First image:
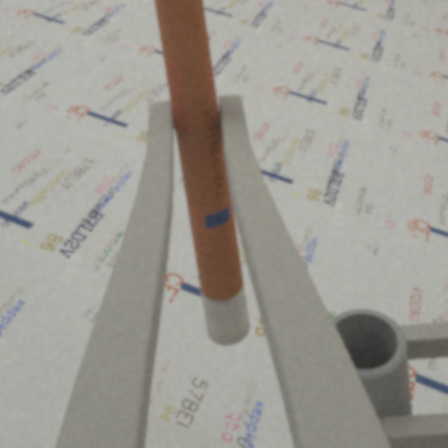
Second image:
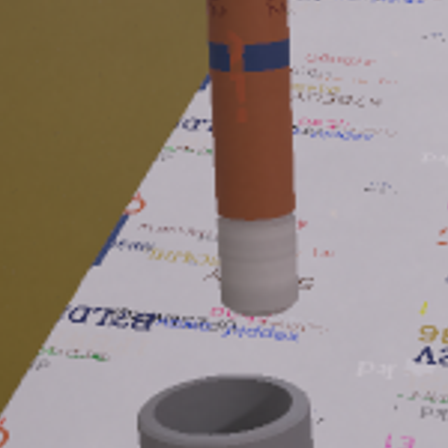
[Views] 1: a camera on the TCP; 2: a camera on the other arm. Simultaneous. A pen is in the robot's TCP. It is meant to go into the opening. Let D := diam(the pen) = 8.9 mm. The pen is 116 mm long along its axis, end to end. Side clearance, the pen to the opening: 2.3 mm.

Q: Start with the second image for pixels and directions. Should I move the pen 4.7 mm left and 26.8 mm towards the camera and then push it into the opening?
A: Not yet. Tilt the pen's tail end 2.1 degrees left, pivoting on its leading end. Then make that move, and push it straight in.
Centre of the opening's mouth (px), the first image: (363, 340)
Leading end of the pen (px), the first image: (229, 332)
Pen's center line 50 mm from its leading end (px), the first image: (196, 114)
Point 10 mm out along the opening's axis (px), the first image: (358, 299)
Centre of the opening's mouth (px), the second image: (223, 405)
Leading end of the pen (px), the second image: (260, 306)
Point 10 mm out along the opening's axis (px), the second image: (214, 308)
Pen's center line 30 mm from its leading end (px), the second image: (249, 48)
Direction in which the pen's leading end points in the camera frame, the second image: [0.03, 0.97, 0.23]
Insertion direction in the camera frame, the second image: [0.07, 0.97, 0.23]
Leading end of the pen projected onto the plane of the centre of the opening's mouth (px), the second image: (260, 310)
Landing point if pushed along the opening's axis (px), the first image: (229, 334)
